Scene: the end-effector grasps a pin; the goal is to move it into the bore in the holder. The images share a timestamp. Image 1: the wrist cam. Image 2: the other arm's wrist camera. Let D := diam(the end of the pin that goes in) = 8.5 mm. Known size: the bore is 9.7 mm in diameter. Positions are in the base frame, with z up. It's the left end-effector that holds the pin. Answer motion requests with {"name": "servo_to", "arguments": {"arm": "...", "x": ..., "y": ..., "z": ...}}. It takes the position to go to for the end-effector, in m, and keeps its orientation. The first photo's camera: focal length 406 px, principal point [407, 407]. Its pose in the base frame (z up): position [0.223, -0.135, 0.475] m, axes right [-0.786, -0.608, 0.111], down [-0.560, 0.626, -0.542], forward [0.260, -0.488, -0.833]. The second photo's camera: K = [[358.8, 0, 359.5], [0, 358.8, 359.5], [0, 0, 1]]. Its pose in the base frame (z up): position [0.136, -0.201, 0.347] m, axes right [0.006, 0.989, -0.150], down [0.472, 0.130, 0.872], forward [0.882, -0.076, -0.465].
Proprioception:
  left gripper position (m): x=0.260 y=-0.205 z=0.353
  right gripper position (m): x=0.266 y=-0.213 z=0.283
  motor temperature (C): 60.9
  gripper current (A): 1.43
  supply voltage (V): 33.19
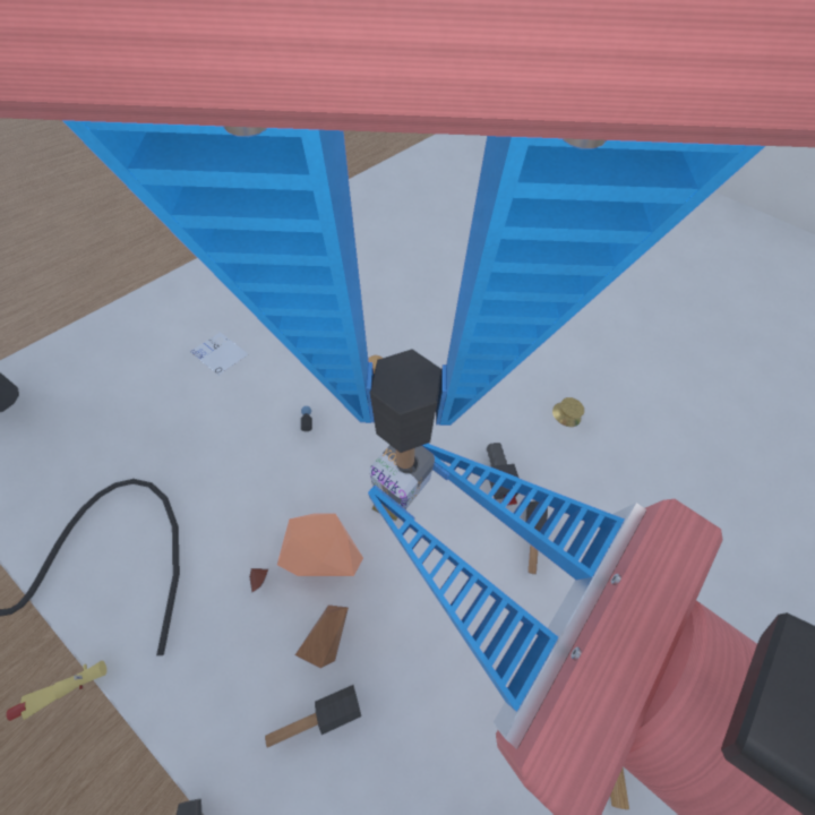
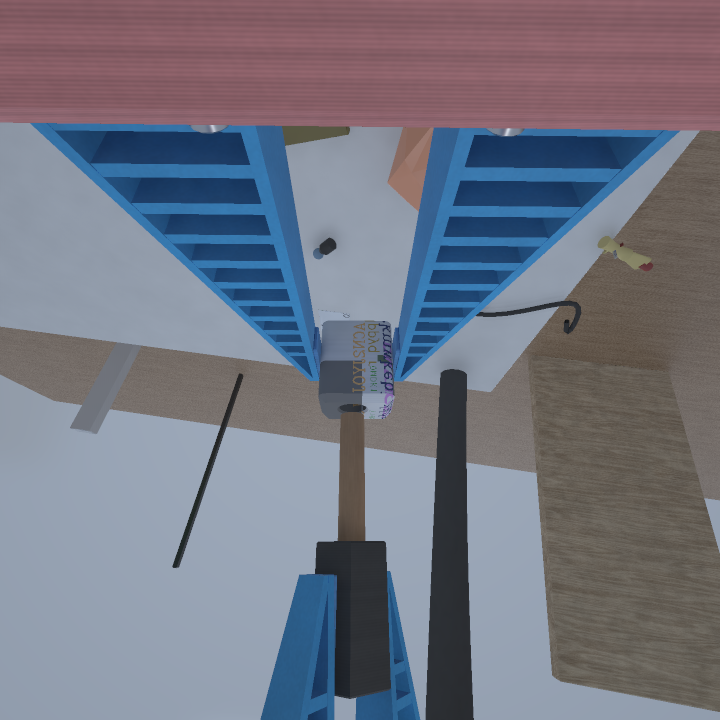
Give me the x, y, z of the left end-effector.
x=0.260 y=-0.205 z=0.353
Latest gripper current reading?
1.43 A
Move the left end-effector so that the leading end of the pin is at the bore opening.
{"name": "servo_to", "arguments": {"arm": "left", "x": 0.259, "y": -0.205, "z": 0.351}}
